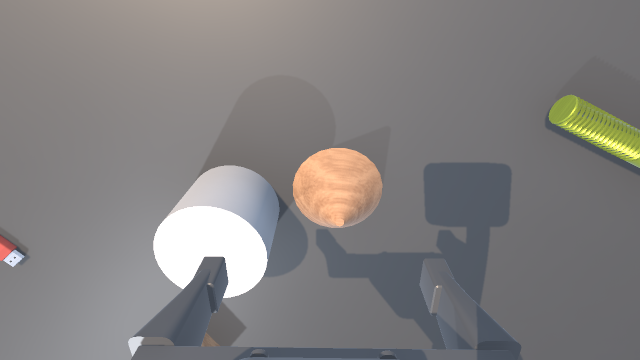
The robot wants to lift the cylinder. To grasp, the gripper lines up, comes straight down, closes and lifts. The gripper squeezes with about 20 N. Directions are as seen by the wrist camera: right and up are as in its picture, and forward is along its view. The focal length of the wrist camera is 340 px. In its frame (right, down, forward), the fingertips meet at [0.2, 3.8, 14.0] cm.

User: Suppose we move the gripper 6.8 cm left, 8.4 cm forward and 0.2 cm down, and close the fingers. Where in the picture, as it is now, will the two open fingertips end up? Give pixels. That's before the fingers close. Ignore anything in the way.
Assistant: [159, 239] and [280, 240]

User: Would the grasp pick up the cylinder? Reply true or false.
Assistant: true
